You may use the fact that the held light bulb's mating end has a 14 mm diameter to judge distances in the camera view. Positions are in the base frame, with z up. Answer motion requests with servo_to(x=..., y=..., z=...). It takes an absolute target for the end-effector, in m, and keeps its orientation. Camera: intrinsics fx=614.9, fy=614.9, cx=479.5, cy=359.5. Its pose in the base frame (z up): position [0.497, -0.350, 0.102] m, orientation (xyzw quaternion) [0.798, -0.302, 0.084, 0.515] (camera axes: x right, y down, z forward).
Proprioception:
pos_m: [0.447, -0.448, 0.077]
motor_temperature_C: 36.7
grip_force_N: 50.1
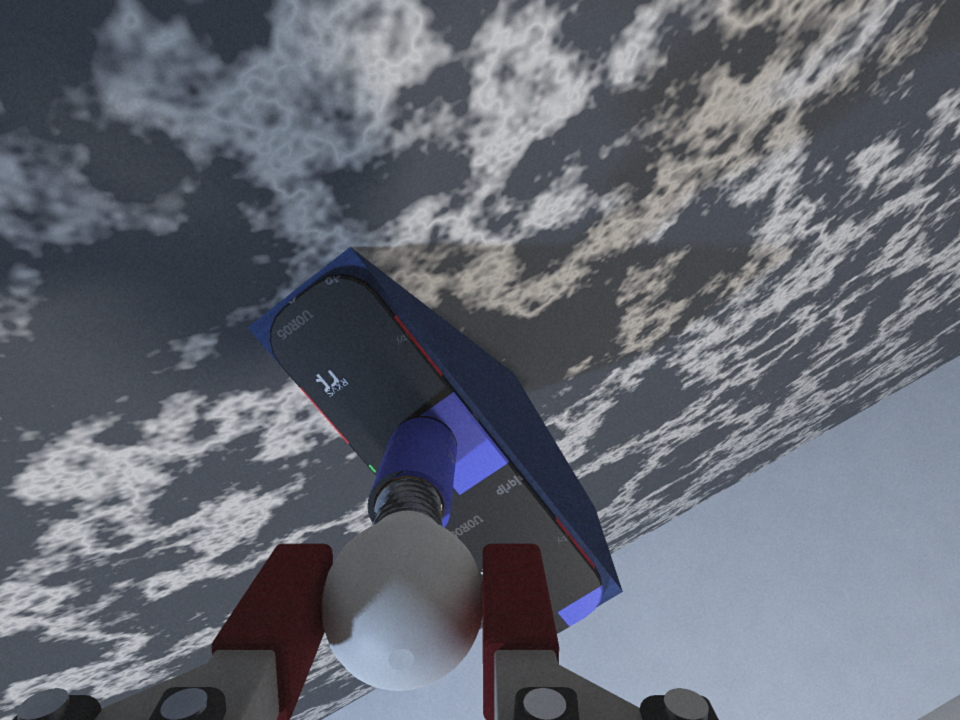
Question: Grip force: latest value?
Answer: 50.1 N
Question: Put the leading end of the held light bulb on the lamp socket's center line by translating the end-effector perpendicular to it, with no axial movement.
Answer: servo_to(x=0.446, y=-0.448, z=0.078)
